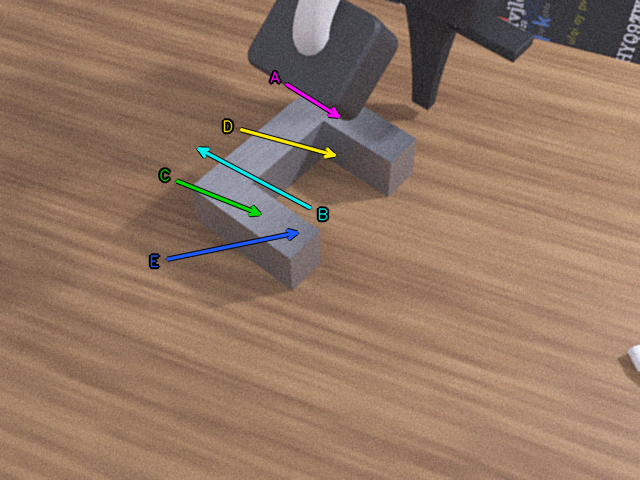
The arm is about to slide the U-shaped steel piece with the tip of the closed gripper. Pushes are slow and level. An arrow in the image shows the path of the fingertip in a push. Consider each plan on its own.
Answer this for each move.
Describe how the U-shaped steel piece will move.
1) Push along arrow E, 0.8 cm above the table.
It slides, and turns counterclockwise by about 15° (seen from above).
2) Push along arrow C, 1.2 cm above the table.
It slides, and turns counterclockwise by about 25° (seen from above).
